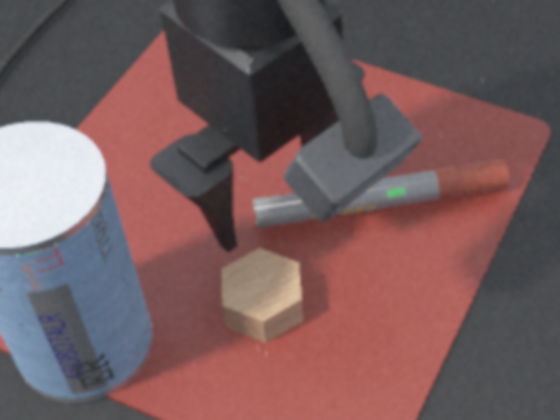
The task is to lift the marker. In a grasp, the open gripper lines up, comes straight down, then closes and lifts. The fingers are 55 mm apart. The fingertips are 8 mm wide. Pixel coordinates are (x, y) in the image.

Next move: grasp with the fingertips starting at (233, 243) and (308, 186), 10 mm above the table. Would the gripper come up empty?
Yes.
